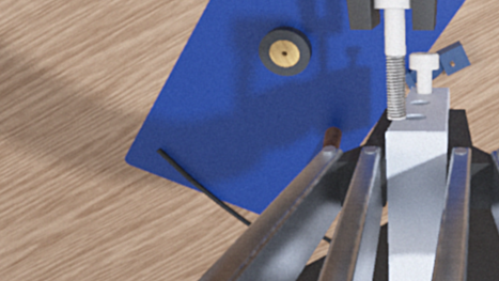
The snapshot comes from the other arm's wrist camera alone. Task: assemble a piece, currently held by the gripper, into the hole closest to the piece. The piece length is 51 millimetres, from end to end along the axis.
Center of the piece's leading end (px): [397, 117]
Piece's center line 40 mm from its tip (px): [394, 17]
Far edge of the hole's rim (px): [414, 114]
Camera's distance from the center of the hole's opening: 16.0 cm
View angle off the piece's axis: 75°

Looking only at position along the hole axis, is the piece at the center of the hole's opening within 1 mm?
Yes
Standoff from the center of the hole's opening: 0.2 mm
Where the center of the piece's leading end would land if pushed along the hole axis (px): [397, 117]

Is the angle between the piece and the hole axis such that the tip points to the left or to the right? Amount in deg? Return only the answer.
0°

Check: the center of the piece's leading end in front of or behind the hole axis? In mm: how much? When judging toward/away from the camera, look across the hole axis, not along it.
In front, 0.3 mm
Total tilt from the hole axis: 0°
